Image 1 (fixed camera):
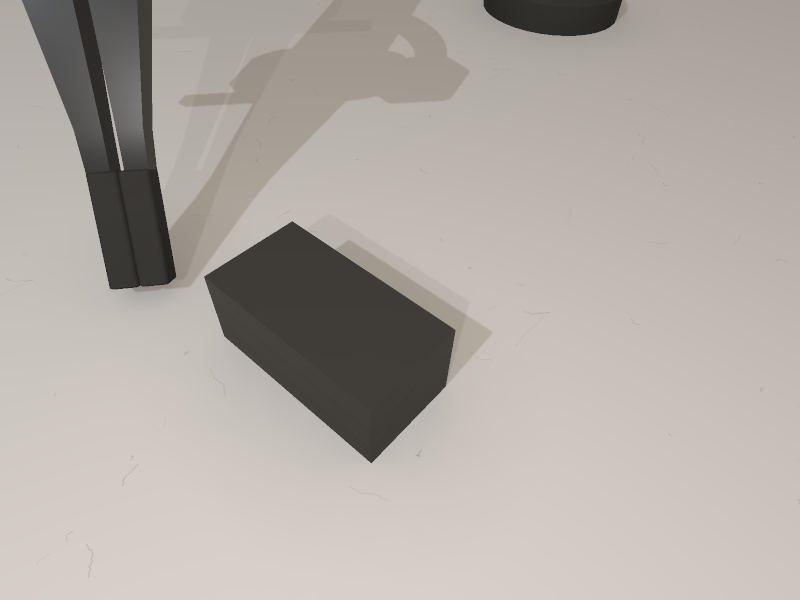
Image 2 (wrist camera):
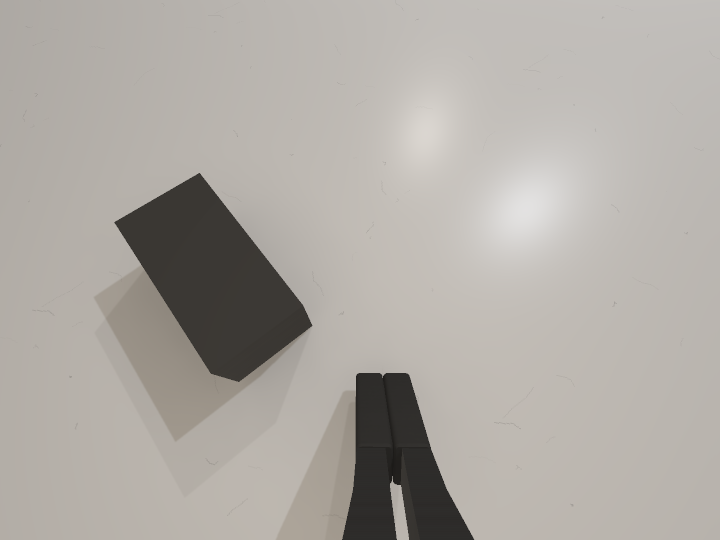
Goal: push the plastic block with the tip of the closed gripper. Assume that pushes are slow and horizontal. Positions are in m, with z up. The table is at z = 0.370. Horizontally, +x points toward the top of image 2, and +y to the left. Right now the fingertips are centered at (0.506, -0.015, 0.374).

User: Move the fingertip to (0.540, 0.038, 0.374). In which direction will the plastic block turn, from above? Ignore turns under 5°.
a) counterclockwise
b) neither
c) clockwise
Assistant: b

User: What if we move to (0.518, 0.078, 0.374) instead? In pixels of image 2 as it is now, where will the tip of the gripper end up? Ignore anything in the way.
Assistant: (126, 354)
